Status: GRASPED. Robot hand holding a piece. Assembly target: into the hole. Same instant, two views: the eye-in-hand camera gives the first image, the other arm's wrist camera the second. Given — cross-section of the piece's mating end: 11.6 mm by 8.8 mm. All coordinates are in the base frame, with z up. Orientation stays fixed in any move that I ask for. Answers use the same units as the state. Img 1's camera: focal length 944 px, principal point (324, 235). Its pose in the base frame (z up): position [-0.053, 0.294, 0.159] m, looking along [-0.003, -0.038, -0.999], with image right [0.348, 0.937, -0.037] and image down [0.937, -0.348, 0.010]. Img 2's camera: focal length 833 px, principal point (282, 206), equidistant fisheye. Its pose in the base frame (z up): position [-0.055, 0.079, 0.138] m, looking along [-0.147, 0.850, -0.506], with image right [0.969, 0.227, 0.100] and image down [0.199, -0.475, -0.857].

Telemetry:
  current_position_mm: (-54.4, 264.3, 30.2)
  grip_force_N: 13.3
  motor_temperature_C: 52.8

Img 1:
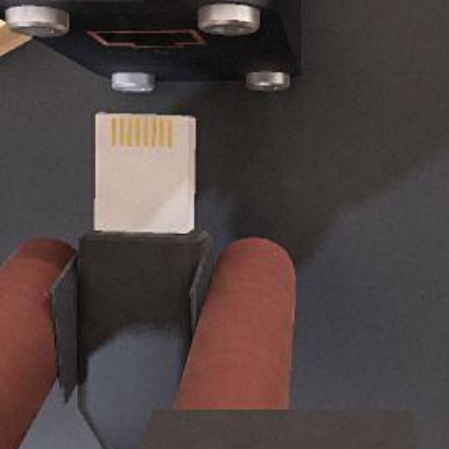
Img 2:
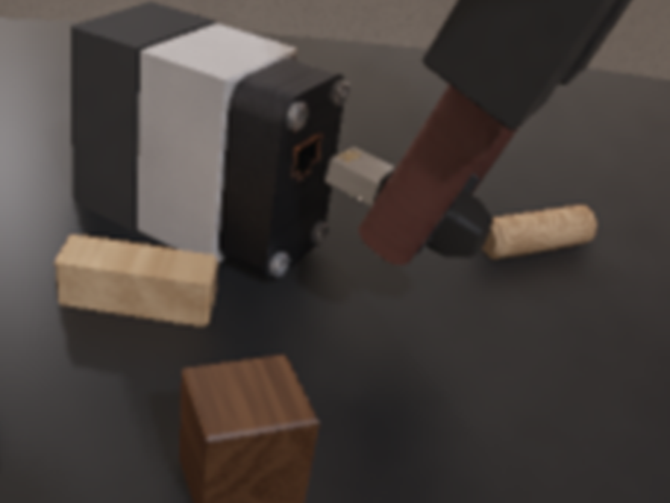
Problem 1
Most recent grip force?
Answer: 13.3 N
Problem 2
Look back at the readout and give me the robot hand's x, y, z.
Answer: (-54.4, 264.3, 30.2)
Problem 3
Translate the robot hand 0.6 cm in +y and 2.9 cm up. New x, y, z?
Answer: (-54.4, 270.3, 59.2)
